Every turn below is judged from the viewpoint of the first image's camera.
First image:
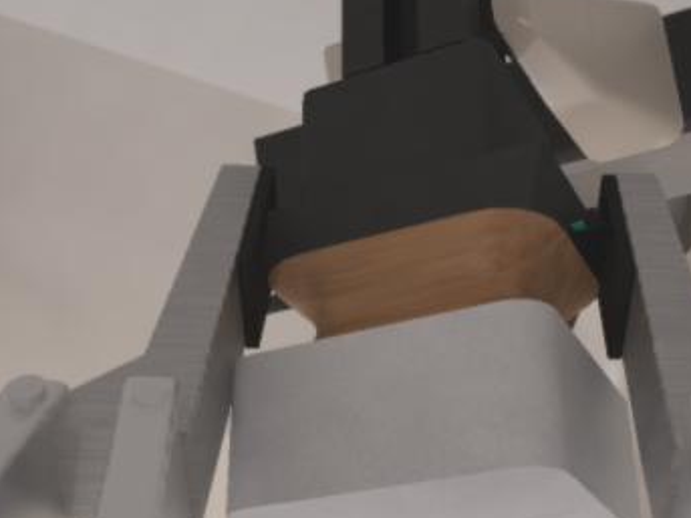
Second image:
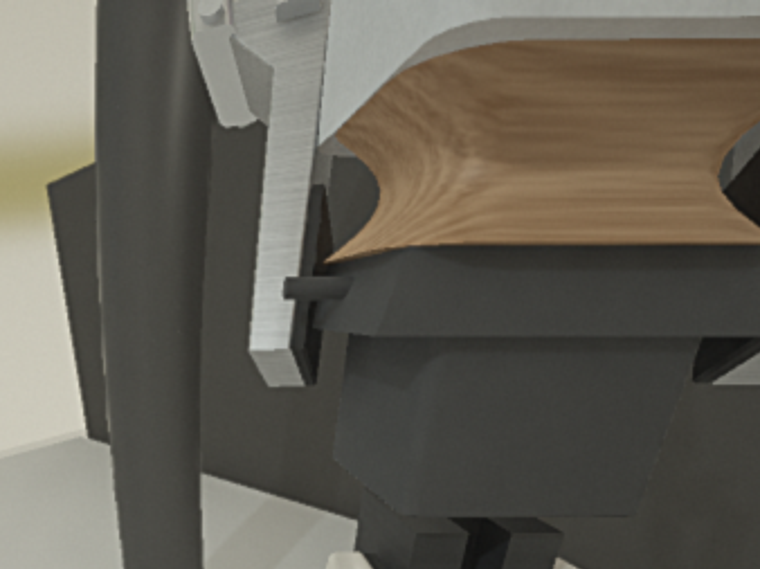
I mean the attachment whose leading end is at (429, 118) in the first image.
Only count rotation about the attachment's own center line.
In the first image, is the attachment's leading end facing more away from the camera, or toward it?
away
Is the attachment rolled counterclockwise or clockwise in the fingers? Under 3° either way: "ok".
counterclockwise
